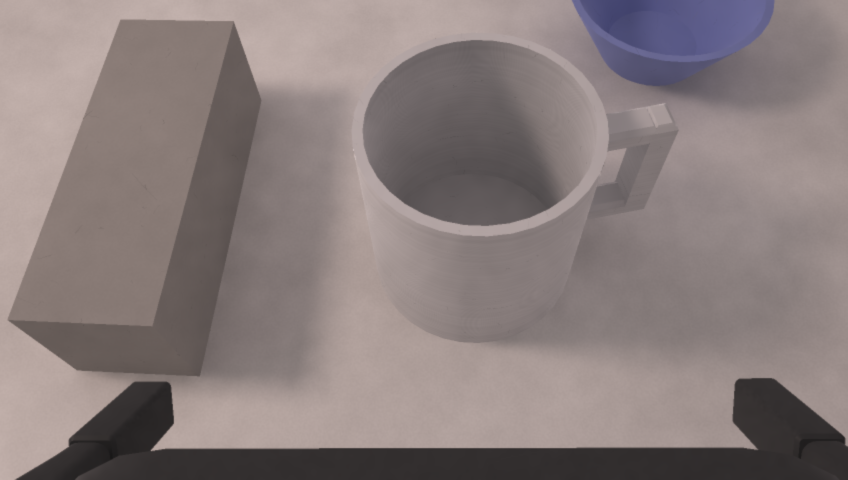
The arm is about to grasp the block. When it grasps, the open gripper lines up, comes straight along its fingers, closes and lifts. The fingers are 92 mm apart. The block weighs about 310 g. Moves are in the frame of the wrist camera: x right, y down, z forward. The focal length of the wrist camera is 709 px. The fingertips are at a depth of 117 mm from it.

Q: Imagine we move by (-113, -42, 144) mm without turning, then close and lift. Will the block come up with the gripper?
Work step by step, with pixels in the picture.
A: Open fingertips: (6, 200) and (252, 197)
Their height above the table: 47 mm
Way in: clear.
The fingers overlap it by 6 mm from their tips.
Width at the pads: 48 mm
Once gripped, the pads press on it head-on.
Weight: about 310 g
Center of mass: (158, 189)
The pads can hold that.
Answer: Yes

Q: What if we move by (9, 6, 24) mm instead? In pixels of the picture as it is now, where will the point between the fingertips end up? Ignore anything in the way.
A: (489, 402)

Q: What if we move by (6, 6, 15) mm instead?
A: (480, 417)
